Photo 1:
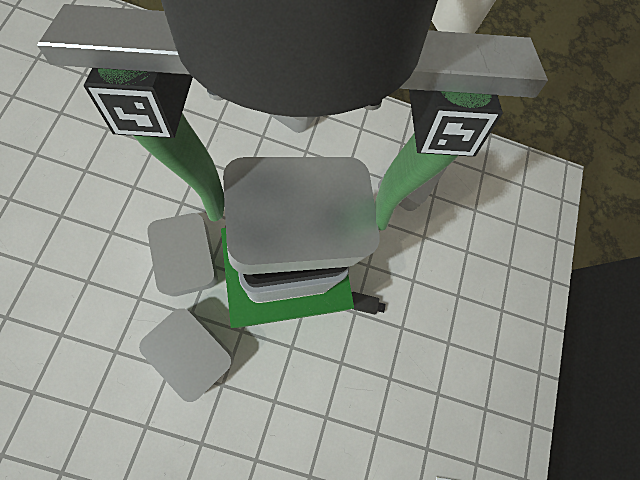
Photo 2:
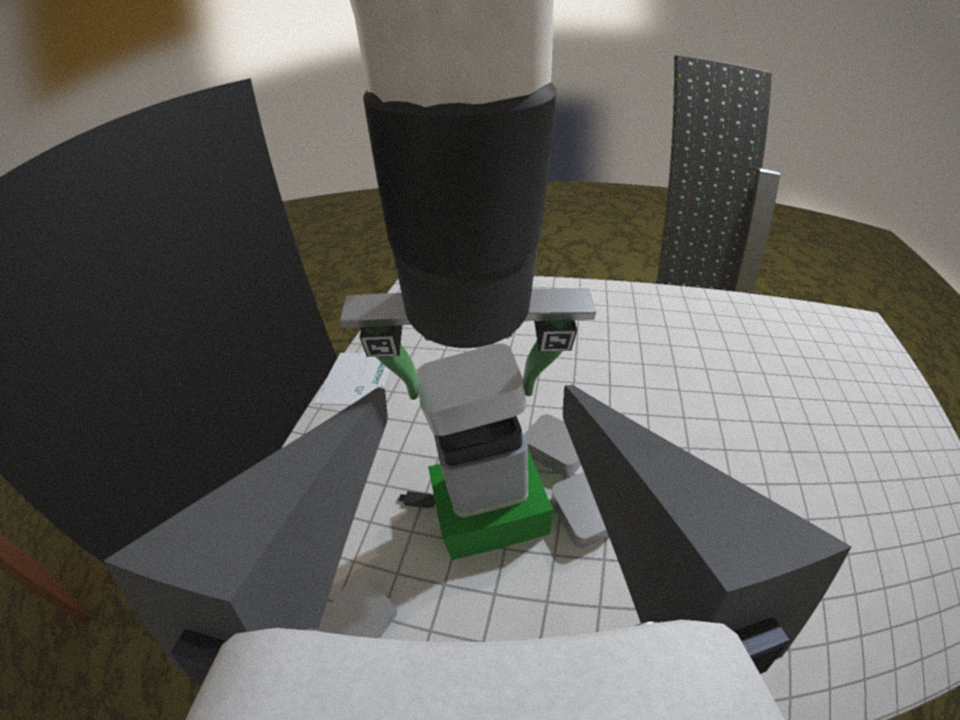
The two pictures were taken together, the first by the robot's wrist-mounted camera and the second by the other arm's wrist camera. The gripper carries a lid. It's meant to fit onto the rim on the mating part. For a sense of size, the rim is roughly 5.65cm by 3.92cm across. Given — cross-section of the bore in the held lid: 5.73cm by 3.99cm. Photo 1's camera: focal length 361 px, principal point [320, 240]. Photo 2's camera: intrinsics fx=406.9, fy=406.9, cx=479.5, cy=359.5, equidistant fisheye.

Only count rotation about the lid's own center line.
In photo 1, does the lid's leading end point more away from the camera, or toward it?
away
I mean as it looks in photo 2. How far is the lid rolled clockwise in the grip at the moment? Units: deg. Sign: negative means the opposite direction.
-9
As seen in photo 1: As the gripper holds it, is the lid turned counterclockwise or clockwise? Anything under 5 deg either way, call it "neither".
counterclockwise
